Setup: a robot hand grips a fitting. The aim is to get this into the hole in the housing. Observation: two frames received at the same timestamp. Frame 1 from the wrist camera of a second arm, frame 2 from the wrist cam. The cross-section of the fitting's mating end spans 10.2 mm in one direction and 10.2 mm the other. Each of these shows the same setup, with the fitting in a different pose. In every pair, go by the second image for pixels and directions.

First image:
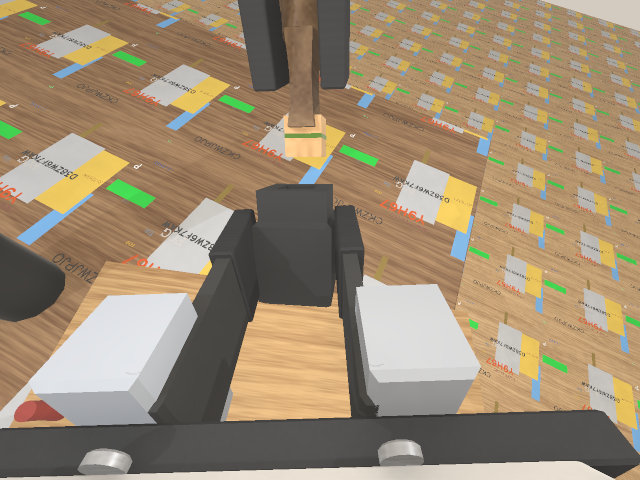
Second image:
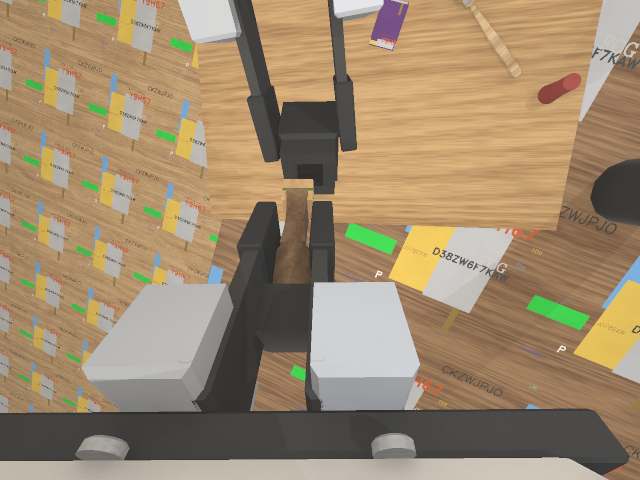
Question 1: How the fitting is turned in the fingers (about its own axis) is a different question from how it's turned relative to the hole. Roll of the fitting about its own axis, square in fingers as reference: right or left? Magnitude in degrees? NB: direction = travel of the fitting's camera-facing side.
1° right
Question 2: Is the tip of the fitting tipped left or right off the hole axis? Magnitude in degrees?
0°
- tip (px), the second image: [299, 189]
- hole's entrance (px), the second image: [309, 175]
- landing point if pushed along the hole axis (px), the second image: [300, 173]
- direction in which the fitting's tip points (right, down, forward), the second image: [-0.01, -0.81, 0.59]

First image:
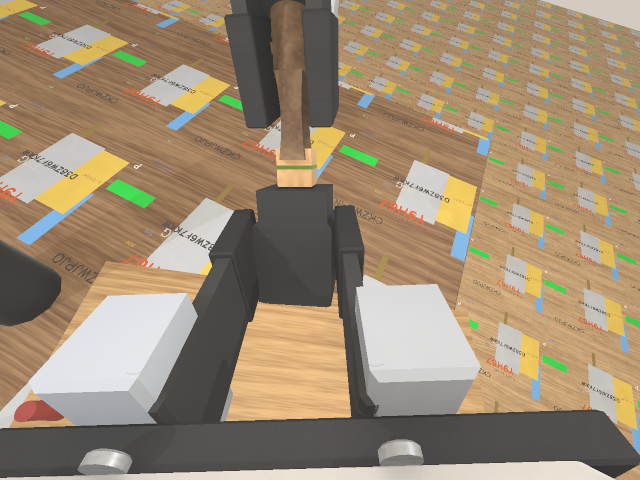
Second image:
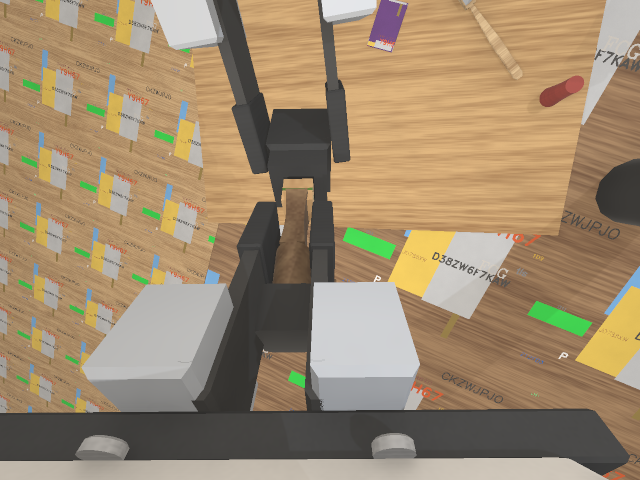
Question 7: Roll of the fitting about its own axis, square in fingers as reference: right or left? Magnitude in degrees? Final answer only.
0°
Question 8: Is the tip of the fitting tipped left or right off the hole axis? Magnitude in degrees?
0°
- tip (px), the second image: [299, 189]
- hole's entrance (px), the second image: [299, 188]
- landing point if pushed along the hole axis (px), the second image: [299, 188]
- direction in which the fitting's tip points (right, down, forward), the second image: [-0.01, -0.81, 0.59]
